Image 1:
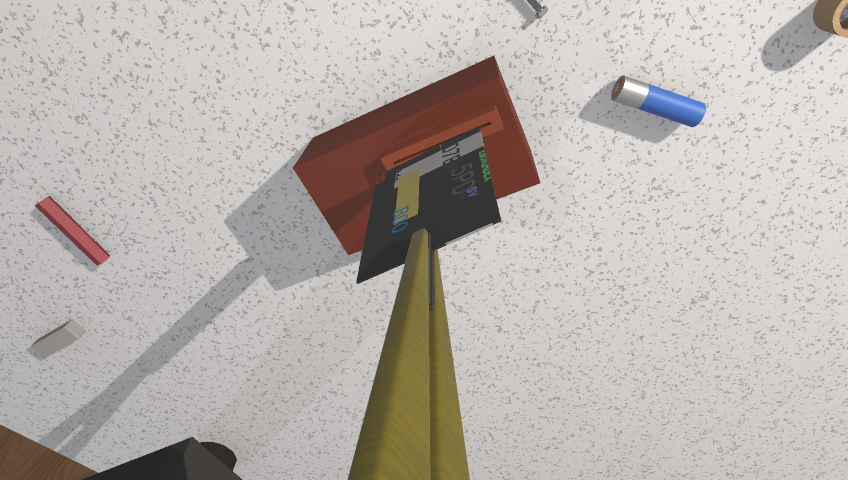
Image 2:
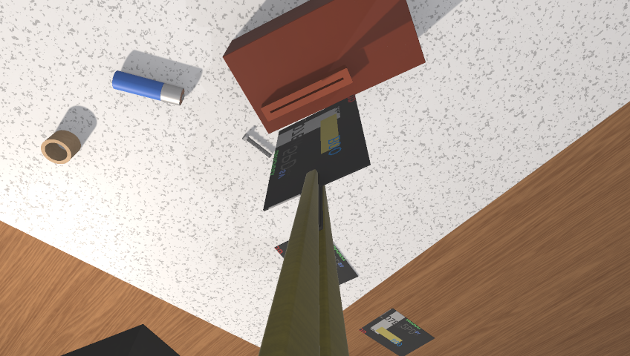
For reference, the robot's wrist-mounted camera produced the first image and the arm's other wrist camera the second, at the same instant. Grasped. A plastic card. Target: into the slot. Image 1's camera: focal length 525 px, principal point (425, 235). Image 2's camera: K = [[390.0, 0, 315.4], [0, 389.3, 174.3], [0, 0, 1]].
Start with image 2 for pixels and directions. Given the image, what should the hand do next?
Tilt the plastic card's tail end 3.0 deg right, pivoting on its tip. Twist it 2.7 deg clockwise, as seen from its tail end. Move the plastic card 5 mm left and 5 mm towards the camera. Then guide it straight in.

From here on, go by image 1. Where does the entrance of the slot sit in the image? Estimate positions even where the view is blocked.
(440, 143)

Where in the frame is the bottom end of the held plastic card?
(427, 152)

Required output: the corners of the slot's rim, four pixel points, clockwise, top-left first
(393, 162), (488, 122), (489, 124), (394, 164)

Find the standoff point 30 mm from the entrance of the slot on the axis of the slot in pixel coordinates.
(438, 168)

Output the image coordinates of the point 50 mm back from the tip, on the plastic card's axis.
(426, 202)

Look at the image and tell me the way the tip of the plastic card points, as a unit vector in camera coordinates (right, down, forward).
[0.01, -0.53, 0.85]

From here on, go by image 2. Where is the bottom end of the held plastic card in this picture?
(316, 113)

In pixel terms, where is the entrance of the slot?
(306, 95)

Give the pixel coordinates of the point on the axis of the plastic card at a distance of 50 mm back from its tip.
(315, 150)

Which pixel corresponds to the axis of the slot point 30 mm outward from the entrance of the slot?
(307, 113)

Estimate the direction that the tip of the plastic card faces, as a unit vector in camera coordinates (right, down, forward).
[0.01, -0.53, 0.85]

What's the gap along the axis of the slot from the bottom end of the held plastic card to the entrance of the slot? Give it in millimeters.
21 mm

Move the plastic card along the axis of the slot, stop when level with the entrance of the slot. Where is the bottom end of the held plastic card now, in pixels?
(314, 101)

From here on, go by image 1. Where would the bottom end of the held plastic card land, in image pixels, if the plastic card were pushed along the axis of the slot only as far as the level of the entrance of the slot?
(429, 136)

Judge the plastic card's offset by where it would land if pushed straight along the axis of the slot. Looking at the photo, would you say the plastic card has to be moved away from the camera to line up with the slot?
Yes
